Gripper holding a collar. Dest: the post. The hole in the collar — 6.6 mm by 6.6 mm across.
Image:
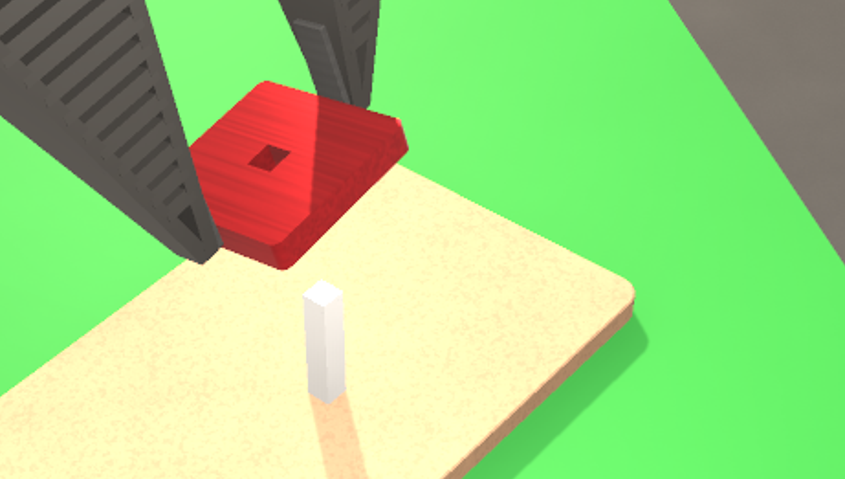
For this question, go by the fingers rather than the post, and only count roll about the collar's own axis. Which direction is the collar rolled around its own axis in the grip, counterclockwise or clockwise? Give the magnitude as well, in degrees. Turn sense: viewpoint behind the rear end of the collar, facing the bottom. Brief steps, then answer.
Across its bottom, its midline runs from (214, 245) to (340, 125)
Square in the fingers, that would run from (214, 245) to (340, 125)
So it's rolled about 0°
Answer: 0°
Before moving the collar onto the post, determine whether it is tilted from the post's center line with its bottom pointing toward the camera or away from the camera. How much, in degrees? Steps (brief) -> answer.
Bottom at (278, 184)
10 mm back along its center line: (264, 146)
If it were straight, that would be at (276, 144)
The difference has a component of 0.7 px away from the camera
At about 3.07 px/mm, that's 0.7 / 3.07 = 0.2 mm
Its rear end leans asin(0.2 / 10) = 1° that way, so its bottom points toward the camera
Answer: Toward, 1°
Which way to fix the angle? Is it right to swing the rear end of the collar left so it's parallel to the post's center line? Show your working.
Bottom at (278, 184)
10 mm back along its center line: (264, 146)
If it were straight, that would be at (276, 144)
The difference has a component of 11.8 px left
At about 5.0 px/mm, that's 11.8 / 5.0 = 2.4 mm
Its rear end leans asin(2.4 / 10) = 14° that way, so its bottom points right
Answer: No
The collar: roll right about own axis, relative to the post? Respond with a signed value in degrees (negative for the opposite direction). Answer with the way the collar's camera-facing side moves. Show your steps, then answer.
Across its bottom, its midline runs from (214, 245) to (340, 125)
Matched to the post, that would run from (213, 245) to (340, 125)
So it's rolled about 1° right
Answer: +1
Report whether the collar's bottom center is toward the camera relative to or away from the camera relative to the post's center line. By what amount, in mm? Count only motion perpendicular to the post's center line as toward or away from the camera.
Away, 4.5 mm
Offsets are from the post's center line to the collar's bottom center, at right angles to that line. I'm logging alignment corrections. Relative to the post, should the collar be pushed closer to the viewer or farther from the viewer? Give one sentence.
It should be pushed closer to the viewer.
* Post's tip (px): (322, 293)
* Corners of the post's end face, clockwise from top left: (302, 294), (321, 279), (342, 291), (324, 306)
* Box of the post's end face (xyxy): [302, 279, 342, 306]
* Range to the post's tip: 34.7 cm
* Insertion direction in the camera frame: [0.04, 0.69, 0.73]
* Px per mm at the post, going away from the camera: 3.2
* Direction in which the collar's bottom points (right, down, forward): [0.28, 0.67, 0.69]
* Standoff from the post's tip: 26.6 mm
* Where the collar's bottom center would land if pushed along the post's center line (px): (285, 280)
